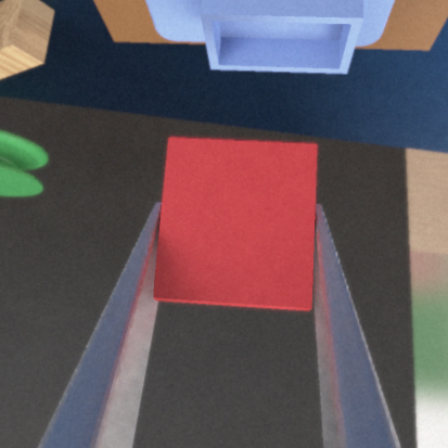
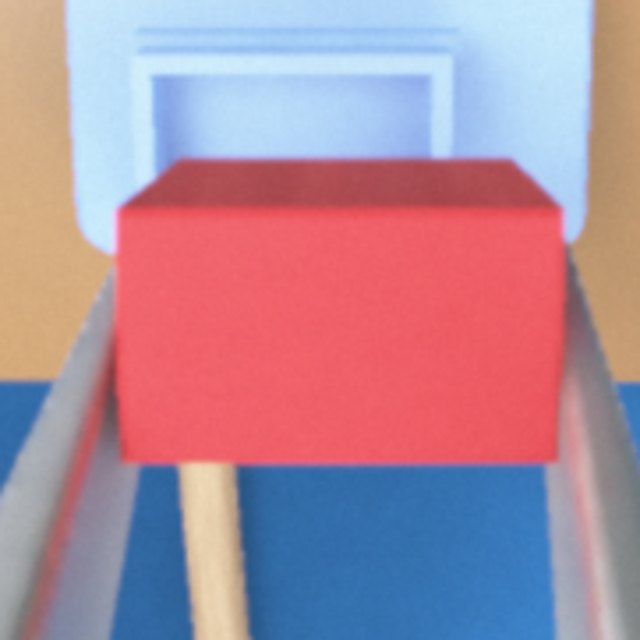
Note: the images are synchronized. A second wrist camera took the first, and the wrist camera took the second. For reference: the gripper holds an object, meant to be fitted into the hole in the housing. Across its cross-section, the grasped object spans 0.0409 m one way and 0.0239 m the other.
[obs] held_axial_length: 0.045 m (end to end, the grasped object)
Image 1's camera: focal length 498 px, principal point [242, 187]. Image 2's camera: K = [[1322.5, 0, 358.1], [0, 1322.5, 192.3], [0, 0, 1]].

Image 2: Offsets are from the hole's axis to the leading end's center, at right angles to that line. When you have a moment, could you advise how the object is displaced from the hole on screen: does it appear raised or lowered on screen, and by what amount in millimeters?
Lowered, 4 mm
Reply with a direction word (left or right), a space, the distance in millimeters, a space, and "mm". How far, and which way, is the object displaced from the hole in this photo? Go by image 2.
right 9 mm
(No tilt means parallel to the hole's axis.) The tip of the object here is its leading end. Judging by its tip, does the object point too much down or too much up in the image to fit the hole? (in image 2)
down
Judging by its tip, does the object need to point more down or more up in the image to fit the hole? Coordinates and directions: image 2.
up
